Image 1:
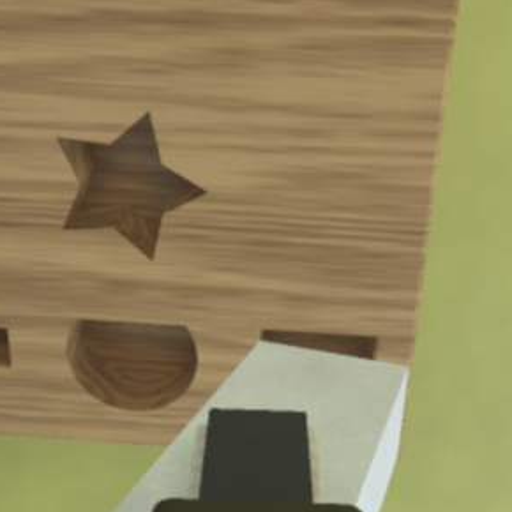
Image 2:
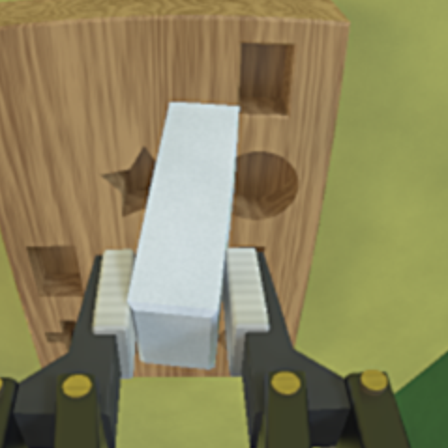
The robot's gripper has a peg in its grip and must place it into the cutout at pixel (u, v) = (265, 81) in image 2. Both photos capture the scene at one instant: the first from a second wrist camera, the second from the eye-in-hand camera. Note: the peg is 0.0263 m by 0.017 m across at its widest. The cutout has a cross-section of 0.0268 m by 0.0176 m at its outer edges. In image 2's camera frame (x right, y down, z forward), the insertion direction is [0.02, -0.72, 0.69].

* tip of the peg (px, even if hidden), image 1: (330, 395)
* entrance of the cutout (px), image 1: (315, 367)
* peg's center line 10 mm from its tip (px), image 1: (316, 419)
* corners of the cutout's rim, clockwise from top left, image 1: (260, 331), (375, 338), (368, 402), (257, 394)
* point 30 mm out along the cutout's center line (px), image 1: (314, 442)
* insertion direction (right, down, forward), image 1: [0.07, -0.43, 0.90]
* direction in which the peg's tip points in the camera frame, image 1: [0.30, -0.30, 0.91]
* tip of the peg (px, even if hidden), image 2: (204, 139)
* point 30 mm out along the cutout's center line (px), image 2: (277, 120)
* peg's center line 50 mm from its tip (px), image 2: (180, 298)
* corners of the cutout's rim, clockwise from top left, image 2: (241, 43), (294, 45), (288, 116), (238, 115)
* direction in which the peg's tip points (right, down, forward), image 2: [0.13, -0.86, 0.49]
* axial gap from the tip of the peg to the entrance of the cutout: 46 mm
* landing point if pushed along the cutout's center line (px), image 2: (202, 75)
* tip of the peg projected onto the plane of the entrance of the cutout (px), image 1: (328, 285)

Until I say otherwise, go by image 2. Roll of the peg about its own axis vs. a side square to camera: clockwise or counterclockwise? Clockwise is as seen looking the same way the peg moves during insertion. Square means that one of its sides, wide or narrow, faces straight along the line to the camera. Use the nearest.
counterclockwise

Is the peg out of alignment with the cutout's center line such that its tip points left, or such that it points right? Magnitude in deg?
right, 9°

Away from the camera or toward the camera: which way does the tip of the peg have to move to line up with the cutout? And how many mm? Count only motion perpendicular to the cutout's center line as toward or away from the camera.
away, 6 mm

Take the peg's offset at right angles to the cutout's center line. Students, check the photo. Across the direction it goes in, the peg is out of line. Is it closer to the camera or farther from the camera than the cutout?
Closer

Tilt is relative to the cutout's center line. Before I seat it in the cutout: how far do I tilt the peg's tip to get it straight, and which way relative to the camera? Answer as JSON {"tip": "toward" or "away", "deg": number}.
{"tip": "away", "deg": 13}

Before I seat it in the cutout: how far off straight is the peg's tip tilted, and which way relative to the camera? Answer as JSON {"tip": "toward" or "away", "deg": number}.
{"tip": "toward", "deg": 13}

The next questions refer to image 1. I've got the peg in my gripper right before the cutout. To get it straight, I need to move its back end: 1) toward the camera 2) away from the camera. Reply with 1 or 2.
2

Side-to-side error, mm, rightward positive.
3 mm

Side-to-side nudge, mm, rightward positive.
-3 mm
